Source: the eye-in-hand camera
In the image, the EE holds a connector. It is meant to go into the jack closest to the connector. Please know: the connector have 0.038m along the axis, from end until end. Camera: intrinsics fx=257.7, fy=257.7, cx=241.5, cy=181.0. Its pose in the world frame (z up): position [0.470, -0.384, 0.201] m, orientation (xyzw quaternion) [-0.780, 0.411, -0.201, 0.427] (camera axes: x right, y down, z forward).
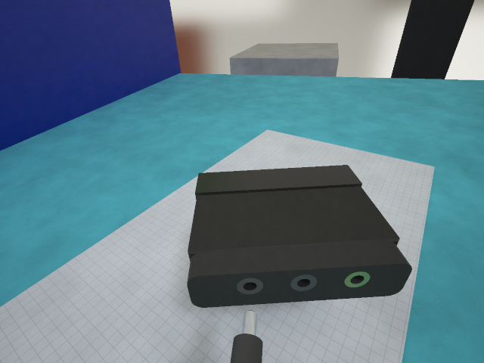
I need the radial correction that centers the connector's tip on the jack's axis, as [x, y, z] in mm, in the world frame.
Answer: [0.3, -0.4, 0.9]
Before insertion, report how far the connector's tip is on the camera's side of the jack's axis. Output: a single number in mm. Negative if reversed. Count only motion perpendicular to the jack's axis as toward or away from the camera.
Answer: -0.9
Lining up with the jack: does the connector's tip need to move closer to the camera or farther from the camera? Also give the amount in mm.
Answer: Closer, 0.9 mm
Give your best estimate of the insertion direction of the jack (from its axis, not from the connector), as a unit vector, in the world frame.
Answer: [0.79, 0.62, 0.00]
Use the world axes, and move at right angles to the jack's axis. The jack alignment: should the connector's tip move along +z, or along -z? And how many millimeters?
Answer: +z, 0.9 mm
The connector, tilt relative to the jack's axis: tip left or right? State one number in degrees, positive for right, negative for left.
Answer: 9.3
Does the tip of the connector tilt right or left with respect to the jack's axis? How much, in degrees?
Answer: Right, 9.3 degrees
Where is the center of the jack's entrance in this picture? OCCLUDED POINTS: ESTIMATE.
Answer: (250, 286)
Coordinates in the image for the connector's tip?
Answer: (250, 312)
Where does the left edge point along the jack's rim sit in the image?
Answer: (243, 286)
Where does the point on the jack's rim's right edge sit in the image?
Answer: (256, 285)
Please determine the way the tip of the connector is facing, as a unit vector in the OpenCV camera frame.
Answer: [0.12, -0.52, 0.85]
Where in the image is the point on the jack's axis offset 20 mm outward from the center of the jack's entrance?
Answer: (253, 334)
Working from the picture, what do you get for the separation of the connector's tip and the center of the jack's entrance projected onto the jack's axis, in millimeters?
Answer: 11.2 mm
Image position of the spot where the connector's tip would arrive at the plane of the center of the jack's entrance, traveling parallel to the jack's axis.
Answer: (248, 287)
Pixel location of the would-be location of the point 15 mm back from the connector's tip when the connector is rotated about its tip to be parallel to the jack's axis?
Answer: (253, 354)
